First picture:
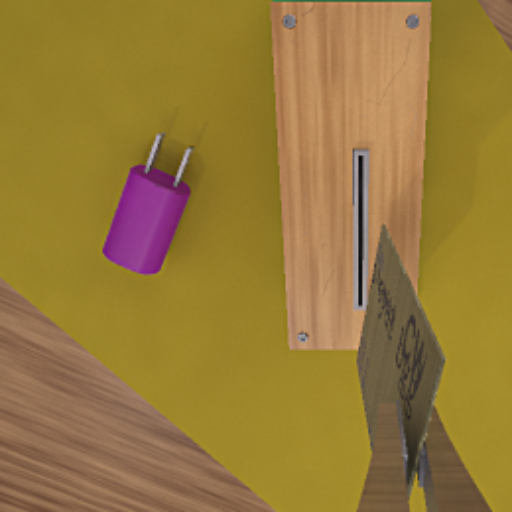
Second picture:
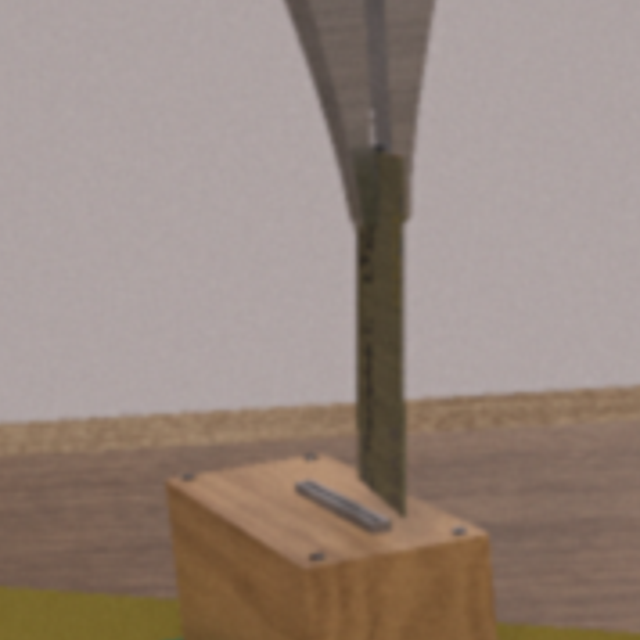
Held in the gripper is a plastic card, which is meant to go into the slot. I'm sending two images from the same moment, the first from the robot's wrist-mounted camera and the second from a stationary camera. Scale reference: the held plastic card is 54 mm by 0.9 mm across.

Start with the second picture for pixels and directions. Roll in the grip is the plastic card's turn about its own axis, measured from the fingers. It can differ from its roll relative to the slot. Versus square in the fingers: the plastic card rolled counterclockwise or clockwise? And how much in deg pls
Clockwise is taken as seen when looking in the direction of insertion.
9 deg clockwise
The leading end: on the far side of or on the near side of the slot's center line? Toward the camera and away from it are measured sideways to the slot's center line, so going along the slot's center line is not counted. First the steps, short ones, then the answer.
The second picture: leading end at (380, 497), slot at (340, 500)
The first picture: leading end at (369, 295), slot at (360, 235)
Let g be the gap along the axis, d the offset away from the second picture's camera, and s the offset to the right in the second picture
s ≈ 10.3 mm
In the second picture it looks -0.3 mm out along the axis: 0.97 g + 0.23 d = -0.3
In the first picture it looks 21.6 mm out along the axis: 0.33 g - 0.88 d + 0.35 s = 21.6
Solving: g = 4.2 mm, d = -18.9 mm
Answer: near side
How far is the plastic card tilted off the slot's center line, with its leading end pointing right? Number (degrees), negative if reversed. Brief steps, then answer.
Leading end at (380, 497)
50 mm back along its center line: (379, 299)
If it were straight, that would be at (362, 301)
The difference has a component of 16.5 px right
At about 4.04 px/mm, that's 16.5 / 4.04 = 4.1 mm
Its back end leans asin(4.1 / 50) = 5° that way, so its leading end points left
Answer: -5
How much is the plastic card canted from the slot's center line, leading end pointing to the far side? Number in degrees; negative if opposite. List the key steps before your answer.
If it were straight, the plastic card would be seen about 77° from end-on
It's seen about 79° from end-on
Its back end leans 79 - 77 = 2° to the far side, so its leading end points to the near side
Answer: -2
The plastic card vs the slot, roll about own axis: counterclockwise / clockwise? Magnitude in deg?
9 deg clockwise
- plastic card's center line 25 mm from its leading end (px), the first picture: (378, 329)
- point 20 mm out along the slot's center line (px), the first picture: (361, 256)
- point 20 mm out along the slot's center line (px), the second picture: (333, 425)
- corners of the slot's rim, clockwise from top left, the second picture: (303, 482), (309, 482), (380, 519), (374, 520)
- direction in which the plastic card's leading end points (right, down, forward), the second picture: [0.01, 0.98, 0.21]
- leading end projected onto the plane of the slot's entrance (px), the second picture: (381, 513)
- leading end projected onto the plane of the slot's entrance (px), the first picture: (369, 290)
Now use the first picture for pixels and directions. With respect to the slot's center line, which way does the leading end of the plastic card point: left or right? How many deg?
5 deg left
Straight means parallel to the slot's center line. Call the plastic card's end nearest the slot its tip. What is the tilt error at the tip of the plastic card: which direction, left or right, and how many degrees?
Left, 5°
